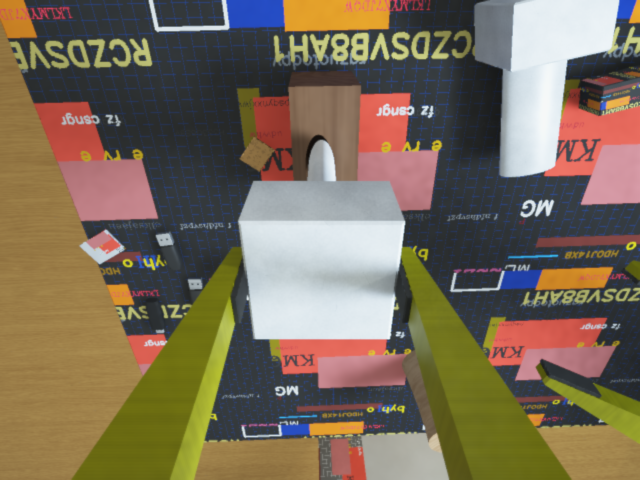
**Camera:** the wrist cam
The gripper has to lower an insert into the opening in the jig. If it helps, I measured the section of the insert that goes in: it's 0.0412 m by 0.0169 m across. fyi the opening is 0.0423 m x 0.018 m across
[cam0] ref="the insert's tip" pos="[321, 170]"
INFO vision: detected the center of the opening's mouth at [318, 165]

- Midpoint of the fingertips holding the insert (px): [321, 257]
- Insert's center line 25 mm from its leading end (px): [321, 186]
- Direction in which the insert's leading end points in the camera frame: [0.00, -0.52, 0.85]
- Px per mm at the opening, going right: 1.5
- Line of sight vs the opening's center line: 21 degrees
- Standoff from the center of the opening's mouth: 0.7 cm
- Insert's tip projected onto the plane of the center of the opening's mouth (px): [321, 166]
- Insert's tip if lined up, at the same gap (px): [319, 169]
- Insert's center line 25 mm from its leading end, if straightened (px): [322, 186]
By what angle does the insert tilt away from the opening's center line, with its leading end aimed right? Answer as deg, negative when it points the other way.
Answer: 2
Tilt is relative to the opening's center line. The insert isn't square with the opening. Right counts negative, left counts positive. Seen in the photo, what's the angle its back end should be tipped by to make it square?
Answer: -2°
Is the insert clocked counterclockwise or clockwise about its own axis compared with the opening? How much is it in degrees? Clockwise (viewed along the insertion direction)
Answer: 1 degree clockwise
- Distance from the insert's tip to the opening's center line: 0.2 cm
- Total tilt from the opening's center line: 2 degrees
